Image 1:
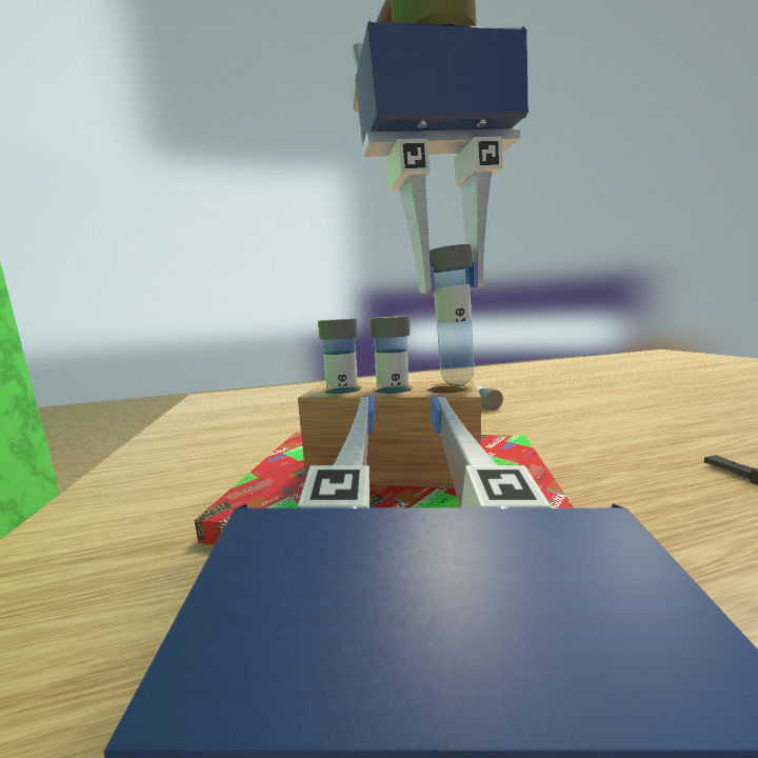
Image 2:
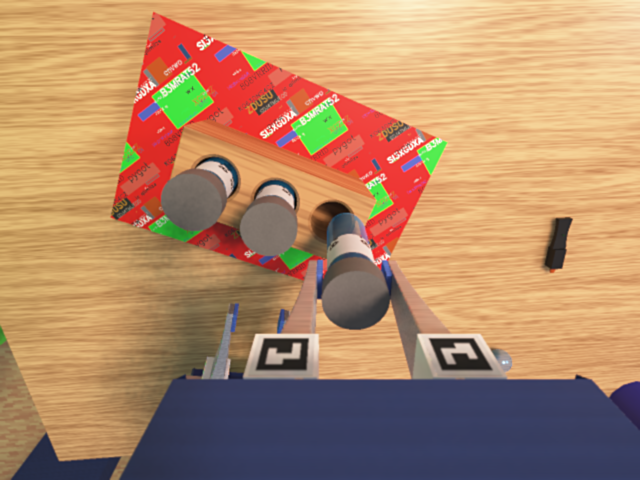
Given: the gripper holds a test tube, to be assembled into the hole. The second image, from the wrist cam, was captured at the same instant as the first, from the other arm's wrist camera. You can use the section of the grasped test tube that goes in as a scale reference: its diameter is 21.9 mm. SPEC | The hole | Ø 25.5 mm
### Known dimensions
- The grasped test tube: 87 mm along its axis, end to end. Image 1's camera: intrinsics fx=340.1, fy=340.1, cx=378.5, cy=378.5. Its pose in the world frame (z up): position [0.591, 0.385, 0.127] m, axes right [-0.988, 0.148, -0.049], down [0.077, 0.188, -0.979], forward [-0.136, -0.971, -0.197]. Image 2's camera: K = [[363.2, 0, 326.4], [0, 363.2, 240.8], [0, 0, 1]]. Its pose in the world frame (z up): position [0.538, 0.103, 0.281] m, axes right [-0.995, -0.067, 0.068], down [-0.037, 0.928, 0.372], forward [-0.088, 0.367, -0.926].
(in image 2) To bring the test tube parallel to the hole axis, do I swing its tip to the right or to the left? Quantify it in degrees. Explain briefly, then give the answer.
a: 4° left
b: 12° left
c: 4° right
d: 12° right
Tip at (345, 225)
50 mm back along its center line: (350, 261)
If it were straight, that would be at (357, 260)
The difference has a component of 7.0 px to the left
At about 2.1 px/mm, that's 7.0 / 2.1 = 3.3 mm
Its back end leans asin(3.3 / 50) = 4° that way, so its tip points to the right
Answer: a

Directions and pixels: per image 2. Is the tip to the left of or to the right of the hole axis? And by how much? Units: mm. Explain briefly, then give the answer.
Tip at (345, 225), hole at (331, 222)
Gap along the axis ≈ 1.2 mm
Pushed straight in, it lands at (345, 225)
Its miss has a component of 12.0 px to the right
Scale that way ≈ 1.65 px/mm
Offset = 12.0 / 1.65 = 7.3 mm
Answer: 7.3 mm right

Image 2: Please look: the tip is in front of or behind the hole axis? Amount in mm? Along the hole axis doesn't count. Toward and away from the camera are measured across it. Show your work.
Image 2: tip at (345, 225), hole at (331, 222)
Image 1: tip at (458, 385), hole at (445, 387)
Let g be the gap along the axis, d the offset away from image 2's camera, and s the offset to the right in image 2
s ≈ 7.3 mm
In image 2 it looks 3.9 mm out along the axis: 0.33 g + 0.94 d - 0.05 s = 3.9
In image 1 it looks 1.5 mm out along the axis: 0.97 g - 0.18 d + 0.15 s = 1.5
Solving: g = 1.2 mm, d = 4.1 mm
Answer: 4.1 mm behind

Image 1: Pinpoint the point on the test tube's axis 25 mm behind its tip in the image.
(455, 348)

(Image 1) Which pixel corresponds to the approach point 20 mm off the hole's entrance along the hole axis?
(445, 358)

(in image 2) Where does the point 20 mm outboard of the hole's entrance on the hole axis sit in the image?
(334, 234)

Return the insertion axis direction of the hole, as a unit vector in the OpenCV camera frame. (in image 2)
[-0.07, -0.37, 0.93]

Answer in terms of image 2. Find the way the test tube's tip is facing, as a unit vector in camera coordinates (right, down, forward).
[0.00, -0.38, 0.93]

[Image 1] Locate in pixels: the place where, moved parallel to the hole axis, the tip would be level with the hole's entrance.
(458, 387)
